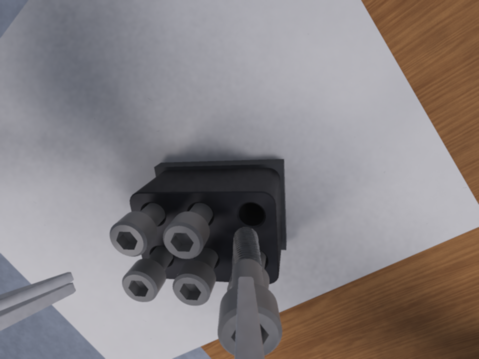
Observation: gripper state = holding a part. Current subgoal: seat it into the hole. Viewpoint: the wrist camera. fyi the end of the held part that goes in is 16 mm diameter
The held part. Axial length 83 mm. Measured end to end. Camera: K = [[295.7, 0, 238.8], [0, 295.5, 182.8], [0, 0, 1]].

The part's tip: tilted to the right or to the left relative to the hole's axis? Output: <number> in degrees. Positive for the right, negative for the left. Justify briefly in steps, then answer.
Tip at [245, 237]
30 mm back along its center line: [246, 262]
If it were straight, that would be at [236, 265]
The difference has a component of 8.3 px to the right
At about 1.82 px/mm, that's 8.3 / 1.82 = 4.6 mm
Its back end leans asin(4.6 / 30) = 9° that way, so its tip points to the left
Answer: -9
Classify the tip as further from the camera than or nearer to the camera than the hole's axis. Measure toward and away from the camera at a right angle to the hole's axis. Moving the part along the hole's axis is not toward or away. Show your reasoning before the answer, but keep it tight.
Tip at [245, 237], hole at [251, 215]
Gap along the axis ≈ 11.5 mm
Pushed straight in, it lands at [248, 228]
Its miss has a component of 13.7 px further from the camera
Scale that way ≈ 1.3 px/mm
Offset = 13.7 / 1.3 = 10.5 mm
Answer: further
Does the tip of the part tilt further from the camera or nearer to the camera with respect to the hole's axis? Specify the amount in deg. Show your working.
Tip at [245, 237]
30 mm back along its center line: [246, 262]
If it were straight, that would be at [236, 265]
The difference has a component of 5.8 px nearer to the camera
At about 1.49 px/mm, that's 5.8 / 1.49 = 3.9 mm
Its back end leans asin(3.9 / 30) = 7° that way, so its tip points further from the camera
Answer: 7° further
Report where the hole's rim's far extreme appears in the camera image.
[247, 226]
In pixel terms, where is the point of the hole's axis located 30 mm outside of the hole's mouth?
[243, 238]
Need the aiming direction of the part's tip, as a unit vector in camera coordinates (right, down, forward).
[0.00, -0.27, 0.96]
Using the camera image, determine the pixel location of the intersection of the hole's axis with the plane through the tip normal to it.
[248, 223]
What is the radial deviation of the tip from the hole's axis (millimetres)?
10.6
